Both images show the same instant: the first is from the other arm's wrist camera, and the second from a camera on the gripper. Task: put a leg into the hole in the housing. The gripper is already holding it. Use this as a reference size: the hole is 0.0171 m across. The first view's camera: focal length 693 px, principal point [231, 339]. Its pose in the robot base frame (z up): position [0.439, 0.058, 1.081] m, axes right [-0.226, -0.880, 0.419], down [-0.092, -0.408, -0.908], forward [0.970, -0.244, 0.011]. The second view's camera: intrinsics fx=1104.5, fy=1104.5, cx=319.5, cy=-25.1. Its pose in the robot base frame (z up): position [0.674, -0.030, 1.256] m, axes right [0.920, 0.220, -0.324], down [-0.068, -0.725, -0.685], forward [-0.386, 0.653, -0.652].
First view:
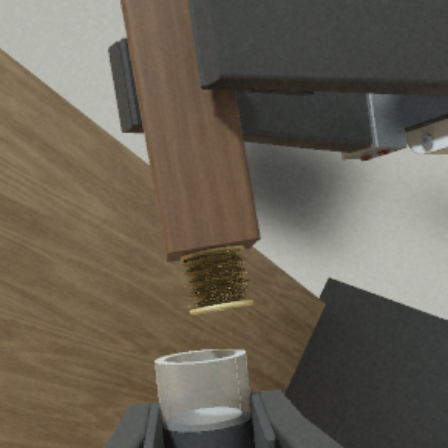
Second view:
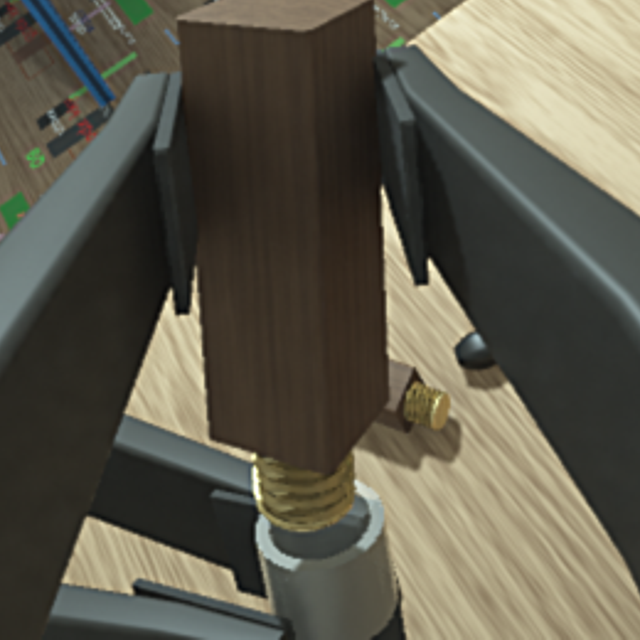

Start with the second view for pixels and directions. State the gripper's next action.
Swing the leg's rear end 7 deg left, pivoting on its tip. Move the leg 1.5 mm right and 6.9 mm farther from the camera. Then guide it straight in.
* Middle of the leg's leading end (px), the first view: [222, 310]
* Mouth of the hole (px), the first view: [200, 356]
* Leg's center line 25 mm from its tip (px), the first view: [203, 206]
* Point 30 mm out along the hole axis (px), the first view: [186, 227]
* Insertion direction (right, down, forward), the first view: [0.10, 0.99, 0.12]
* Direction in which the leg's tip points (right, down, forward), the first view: [0.17, 0.98, 0.03]
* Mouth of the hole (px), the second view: [319, 521]
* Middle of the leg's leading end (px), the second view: [305, 498]
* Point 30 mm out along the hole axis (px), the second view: [288, 359]
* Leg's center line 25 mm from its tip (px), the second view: [297, 353]
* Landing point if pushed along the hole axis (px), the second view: [316, 553]
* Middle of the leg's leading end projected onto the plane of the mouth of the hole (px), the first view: [226, 351]

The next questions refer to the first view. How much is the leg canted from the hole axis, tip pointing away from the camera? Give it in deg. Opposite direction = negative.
-5
